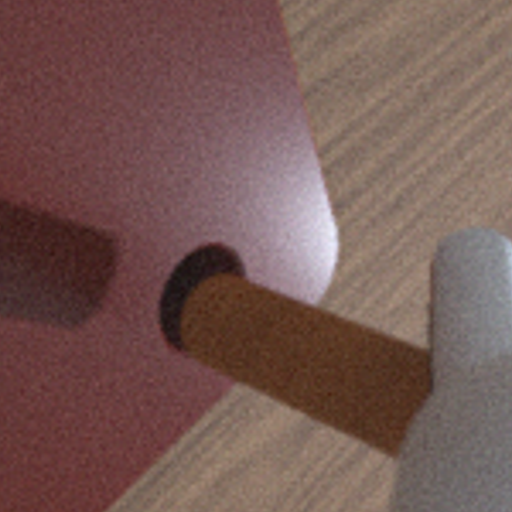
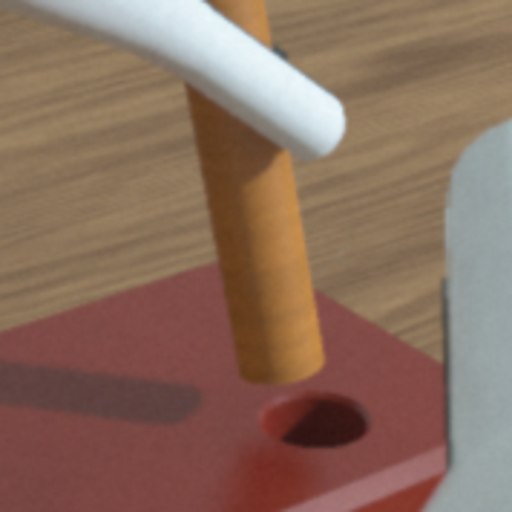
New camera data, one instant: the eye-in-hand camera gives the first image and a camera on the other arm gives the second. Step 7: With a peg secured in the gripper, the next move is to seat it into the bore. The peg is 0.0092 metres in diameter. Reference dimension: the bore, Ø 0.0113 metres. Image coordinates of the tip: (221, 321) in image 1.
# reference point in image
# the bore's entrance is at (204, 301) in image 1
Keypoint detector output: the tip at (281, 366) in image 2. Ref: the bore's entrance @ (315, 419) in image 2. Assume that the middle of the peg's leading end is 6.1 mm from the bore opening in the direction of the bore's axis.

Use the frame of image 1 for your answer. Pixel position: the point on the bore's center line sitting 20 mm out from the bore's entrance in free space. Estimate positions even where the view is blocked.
(353, 372)
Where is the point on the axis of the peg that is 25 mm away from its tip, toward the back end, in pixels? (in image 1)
(396, 397)
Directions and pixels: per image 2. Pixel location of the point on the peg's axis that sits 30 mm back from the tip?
(231, 89)
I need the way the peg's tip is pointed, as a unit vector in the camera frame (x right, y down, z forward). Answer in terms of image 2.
[0.14, 0.84, 0.53]
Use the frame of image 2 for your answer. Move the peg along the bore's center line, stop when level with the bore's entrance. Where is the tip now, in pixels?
(280, 417)
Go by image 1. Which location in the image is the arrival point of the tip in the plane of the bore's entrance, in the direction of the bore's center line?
(177, 299)
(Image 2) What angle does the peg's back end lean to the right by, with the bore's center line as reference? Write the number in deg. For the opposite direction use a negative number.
-11
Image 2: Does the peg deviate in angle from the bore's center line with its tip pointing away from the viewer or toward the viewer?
Toward
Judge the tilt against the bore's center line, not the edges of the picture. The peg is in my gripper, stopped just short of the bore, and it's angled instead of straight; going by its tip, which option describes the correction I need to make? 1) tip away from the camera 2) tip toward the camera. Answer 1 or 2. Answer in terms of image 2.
1
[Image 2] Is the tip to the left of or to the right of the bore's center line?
Left
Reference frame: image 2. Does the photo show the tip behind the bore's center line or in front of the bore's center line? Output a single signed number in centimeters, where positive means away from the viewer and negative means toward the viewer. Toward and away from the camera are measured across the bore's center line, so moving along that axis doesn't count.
0.01
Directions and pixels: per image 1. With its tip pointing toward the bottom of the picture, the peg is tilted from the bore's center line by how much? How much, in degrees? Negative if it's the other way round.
1
